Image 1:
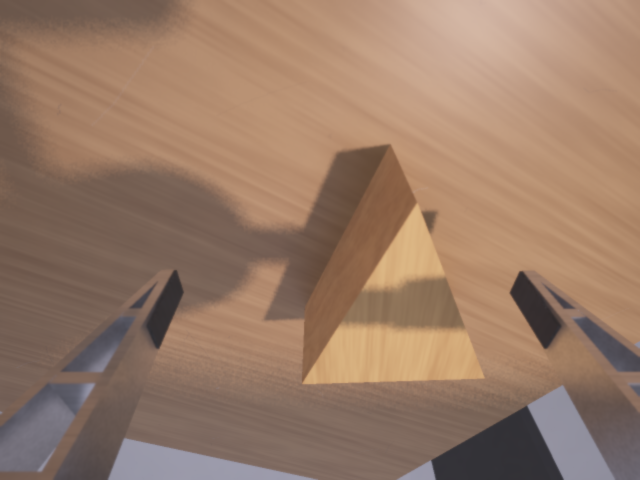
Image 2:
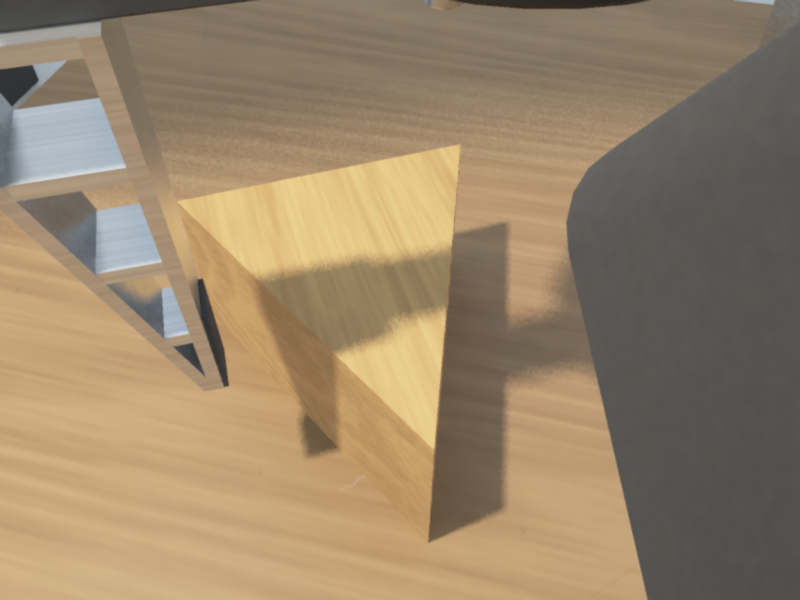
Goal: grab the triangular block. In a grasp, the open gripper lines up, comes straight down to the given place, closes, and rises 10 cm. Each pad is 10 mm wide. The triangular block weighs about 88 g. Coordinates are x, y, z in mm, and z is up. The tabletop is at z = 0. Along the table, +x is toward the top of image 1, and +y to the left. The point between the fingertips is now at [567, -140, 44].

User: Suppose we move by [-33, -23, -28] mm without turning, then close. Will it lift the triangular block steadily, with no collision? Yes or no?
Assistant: Yes

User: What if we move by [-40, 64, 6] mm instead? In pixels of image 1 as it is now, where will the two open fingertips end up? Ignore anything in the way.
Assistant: [28, 371] and [316, 371]

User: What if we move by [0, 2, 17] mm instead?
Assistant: [155, 324] and [536, 324]

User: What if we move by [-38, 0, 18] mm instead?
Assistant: [190, 398] and [500, 398]

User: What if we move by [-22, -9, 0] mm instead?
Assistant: [220, 325] and [518, 325]

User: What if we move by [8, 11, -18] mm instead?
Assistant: [161, 227] and [467, 228]

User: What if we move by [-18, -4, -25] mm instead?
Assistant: [219, 270] and [480, 270]
